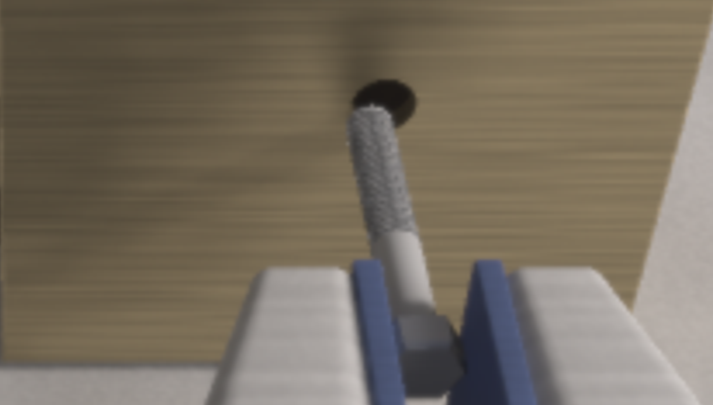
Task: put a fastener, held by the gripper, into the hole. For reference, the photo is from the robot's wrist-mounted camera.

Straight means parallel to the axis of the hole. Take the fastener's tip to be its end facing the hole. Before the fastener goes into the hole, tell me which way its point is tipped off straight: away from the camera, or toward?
Toward

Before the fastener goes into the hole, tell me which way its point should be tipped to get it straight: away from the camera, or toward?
Away

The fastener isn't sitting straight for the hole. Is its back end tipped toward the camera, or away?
Away

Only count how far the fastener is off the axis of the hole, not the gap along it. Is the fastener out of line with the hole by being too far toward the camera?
No

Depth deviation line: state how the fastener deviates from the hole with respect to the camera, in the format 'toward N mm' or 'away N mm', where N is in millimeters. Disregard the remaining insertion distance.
away 1 mm

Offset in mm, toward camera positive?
-1 mm

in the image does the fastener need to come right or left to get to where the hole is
right

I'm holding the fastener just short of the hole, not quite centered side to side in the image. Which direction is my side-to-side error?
Leftward.
